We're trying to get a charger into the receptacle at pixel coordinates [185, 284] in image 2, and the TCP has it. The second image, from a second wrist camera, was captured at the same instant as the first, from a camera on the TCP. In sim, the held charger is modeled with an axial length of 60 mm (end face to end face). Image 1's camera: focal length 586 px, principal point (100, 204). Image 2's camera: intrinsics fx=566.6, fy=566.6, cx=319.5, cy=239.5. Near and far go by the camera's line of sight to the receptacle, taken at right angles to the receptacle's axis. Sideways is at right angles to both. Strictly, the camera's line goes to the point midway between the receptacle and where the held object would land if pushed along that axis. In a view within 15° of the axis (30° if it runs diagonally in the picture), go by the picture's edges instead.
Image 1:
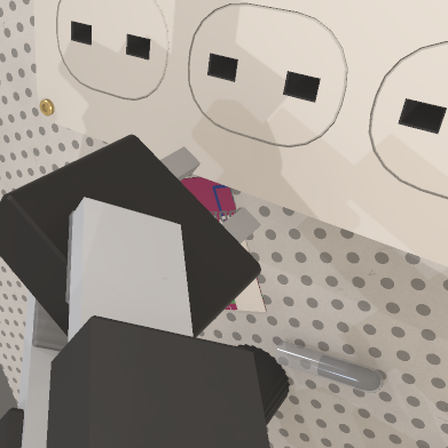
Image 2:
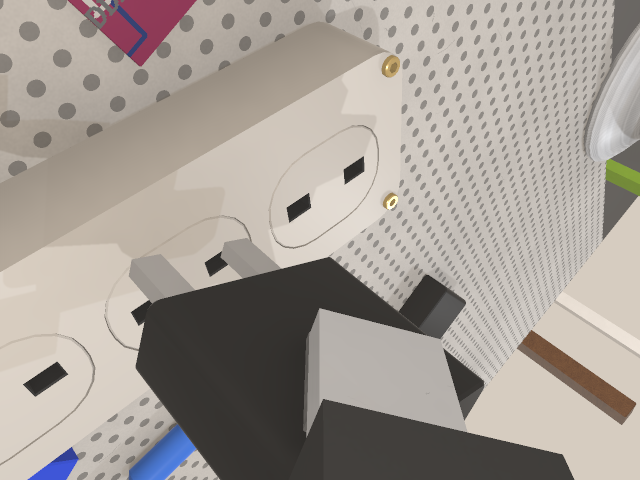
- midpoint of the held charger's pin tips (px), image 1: (218, 188)
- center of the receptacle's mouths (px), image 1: (260, 76)
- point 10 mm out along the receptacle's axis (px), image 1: (241, 86)
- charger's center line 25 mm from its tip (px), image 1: (164, 226)
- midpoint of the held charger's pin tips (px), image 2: (191, 254)
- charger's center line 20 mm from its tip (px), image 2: (247, 310)
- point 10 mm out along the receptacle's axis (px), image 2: (207, 306)
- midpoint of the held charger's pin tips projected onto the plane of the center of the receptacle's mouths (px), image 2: (152, 216)
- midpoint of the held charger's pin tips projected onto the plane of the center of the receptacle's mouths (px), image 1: (247, 167)
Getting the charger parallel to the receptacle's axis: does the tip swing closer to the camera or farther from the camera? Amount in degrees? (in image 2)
1° farther
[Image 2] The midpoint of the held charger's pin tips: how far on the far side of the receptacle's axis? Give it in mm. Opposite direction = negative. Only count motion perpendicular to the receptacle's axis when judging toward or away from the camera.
-25.4
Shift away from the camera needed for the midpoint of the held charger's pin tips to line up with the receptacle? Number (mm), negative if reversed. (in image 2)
25.4
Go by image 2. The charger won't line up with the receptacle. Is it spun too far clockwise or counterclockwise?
It's spun 29° too far clockwise.
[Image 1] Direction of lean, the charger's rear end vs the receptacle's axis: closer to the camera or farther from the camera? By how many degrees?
1° closer
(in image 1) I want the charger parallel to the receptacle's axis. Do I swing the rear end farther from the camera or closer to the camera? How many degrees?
1° farther
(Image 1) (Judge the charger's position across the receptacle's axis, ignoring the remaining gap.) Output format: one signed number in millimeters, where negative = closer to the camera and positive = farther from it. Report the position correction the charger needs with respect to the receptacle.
-18.2
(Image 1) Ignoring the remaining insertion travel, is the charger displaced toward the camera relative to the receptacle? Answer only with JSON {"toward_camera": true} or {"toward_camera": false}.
{"toward_camera": false}
